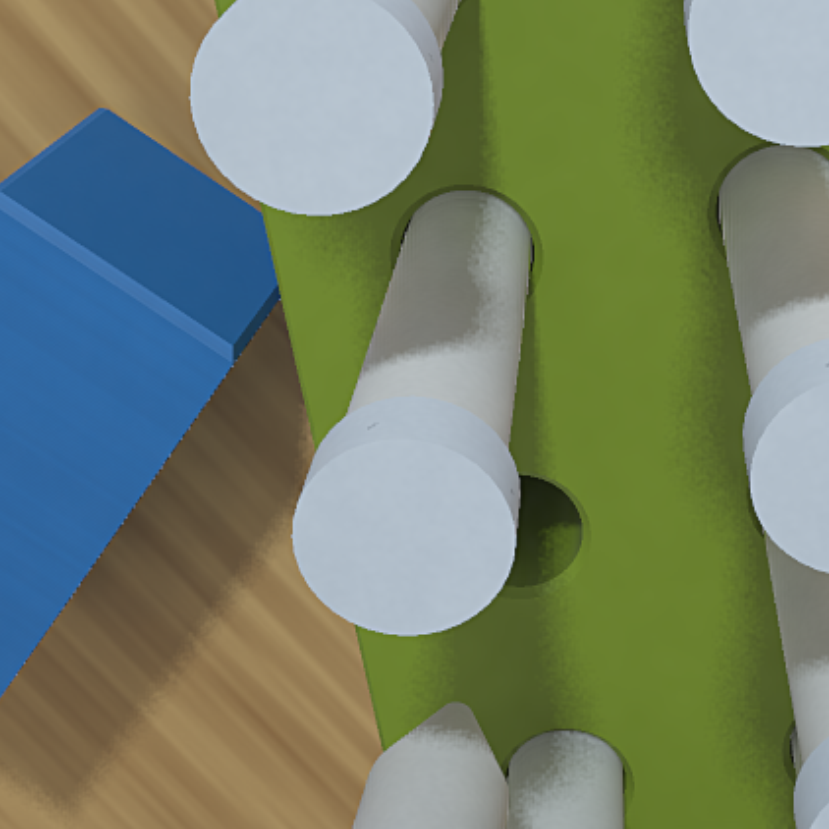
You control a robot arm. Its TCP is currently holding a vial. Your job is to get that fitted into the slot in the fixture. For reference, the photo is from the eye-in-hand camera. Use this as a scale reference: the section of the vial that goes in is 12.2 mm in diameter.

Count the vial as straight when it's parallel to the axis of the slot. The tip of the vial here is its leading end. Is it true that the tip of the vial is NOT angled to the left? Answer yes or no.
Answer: yes

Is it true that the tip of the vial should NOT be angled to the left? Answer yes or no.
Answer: no

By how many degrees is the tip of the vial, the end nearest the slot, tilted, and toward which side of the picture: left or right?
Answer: 3.5° to the right

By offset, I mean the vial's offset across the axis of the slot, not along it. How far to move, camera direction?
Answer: 8 mm toward the camera.

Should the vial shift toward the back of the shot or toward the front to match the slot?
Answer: Toward the front

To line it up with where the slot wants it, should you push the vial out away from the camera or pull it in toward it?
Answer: Pull in

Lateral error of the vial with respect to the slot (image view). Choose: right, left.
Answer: Left
